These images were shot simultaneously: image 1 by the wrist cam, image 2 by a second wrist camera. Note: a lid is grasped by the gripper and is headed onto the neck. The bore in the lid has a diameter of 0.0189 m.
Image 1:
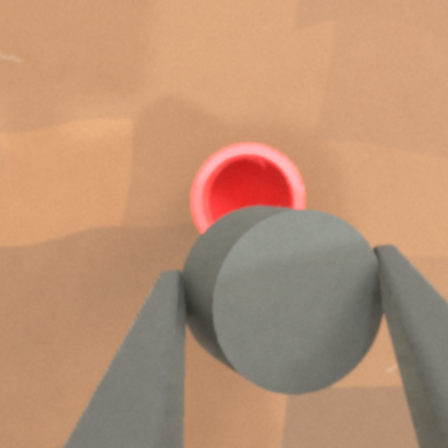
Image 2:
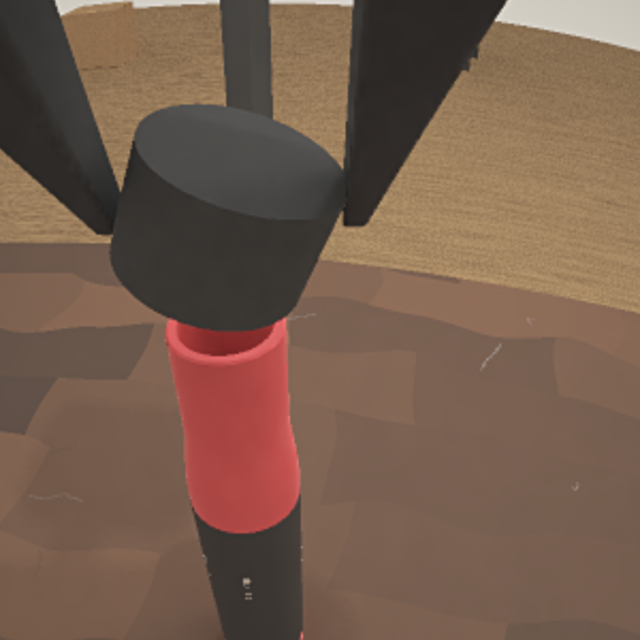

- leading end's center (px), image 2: [207, 264]
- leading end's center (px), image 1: [259, 288]
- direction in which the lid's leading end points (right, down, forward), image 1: [-0.32, -0.19, 0.93]
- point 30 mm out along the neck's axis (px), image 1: [242, 204]
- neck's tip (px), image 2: [225, 323]
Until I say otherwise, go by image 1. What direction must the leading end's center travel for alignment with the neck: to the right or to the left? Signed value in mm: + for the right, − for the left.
-2
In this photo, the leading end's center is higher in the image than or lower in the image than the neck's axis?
lower
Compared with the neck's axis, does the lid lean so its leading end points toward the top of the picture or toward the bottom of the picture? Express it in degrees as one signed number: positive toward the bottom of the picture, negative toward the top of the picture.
-1
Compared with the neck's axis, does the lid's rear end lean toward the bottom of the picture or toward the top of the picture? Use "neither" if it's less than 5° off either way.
neither
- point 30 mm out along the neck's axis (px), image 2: [205, 135]
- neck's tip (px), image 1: [247, 201]
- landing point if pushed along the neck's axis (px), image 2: [221, 378]
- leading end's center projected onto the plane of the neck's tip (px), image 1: [259, 275]
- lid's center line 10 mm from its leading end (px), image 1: [285, 298]
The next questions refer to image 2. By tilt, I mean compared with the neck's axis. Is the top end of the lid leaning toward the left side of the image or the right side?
Right side
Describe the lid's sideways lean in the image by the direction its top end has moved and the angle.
Right, 20°
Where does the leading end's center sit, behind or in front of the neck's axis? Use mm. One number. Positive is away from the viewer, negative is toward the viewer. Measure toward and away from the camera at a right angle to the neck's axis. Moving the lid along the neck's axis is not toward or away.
-12
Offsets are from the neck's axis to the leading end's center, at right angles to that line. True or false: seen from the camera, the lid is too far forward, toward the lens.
True
